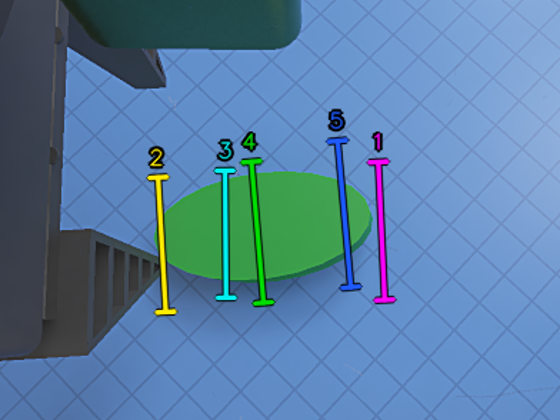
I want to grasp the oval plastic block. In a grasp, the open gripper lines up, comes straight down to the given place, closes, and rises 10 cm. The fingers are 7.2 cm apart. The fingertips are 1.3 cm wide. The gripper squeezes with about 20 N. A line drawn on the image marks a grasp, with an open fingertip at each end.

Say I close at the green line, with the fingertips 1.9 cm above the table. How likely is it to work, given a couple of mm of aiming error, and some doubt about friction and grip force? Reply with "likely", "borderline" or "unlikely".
likely
